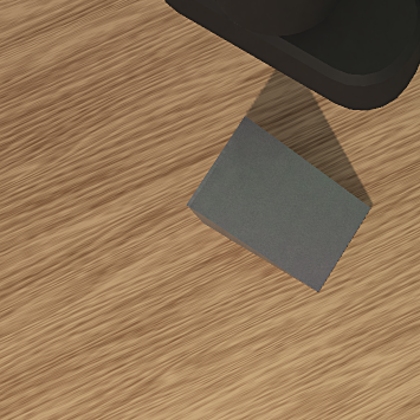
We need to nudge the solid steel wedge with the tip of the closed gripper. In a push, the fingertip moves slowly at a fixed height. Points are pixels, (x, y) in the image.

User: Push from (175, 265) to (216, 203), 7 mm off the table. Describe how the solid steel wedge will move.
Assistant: It slides, and turns clockwise by about 15° (seen from above).

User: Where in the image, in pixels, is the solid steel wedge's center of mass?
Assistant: (267, 199)

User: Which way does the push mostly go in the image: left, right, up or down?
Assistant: up
